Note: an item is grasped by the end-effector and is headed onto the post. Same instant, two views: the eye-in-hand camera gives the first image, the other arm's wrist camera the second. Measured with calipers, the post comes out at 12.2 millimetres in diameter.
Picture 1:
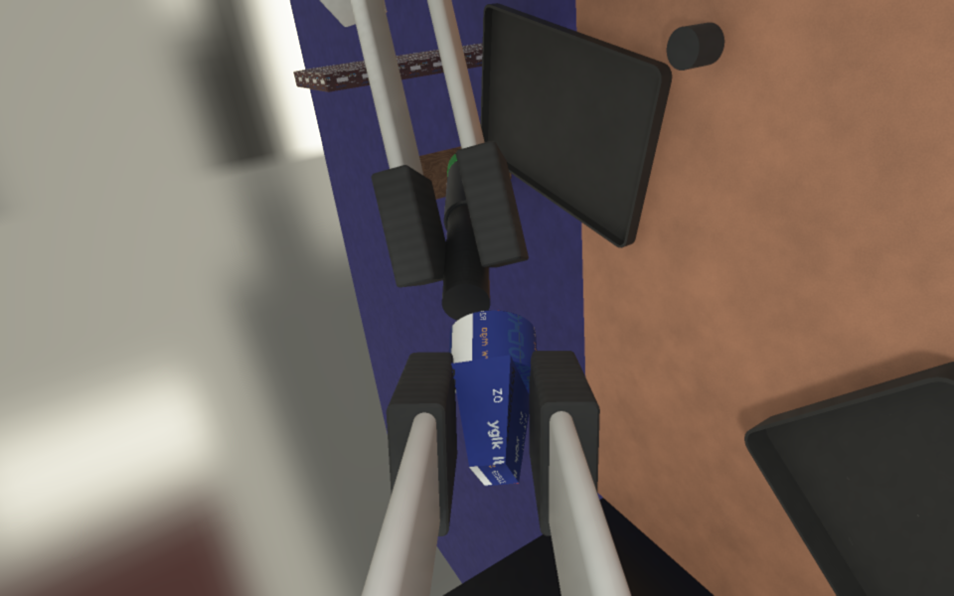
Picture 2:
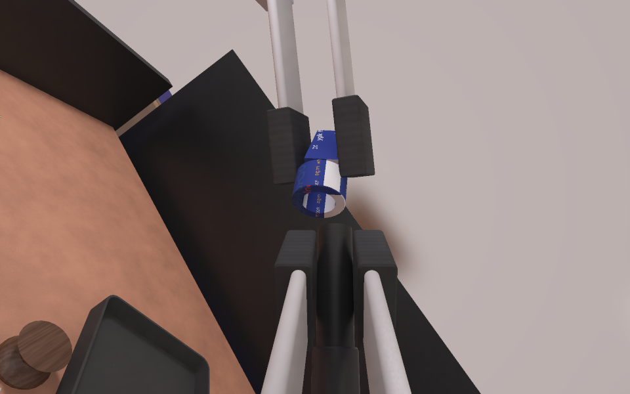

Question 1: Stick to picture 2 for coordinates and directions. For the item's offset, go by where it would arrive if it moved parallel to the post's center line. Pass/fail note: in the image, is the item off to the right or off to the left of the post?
Off to the left
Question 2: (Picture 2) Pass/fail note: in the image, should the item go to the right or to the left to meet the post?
To the right
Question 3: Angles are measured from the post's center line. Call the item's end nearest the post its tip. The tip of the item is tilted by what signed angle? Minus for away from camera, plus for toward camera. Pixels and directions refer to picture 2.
+14.7°
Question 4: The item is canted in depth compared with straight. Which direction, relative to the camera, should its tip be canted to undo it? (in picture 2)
Away from the camera
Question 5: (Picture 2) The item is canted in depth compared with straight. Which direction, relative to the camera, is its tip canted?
Toward the camera
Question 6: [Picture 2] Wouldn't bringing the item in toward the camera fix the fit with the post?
Yes
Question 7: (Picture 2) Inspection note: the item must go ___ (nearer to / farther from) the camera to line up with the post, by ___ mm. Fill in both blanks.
Nearer to, 2 mm
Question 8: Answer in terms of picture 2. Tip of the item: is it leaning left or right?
Left.
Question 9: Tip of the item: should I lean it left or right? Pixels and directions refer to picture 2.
Right.
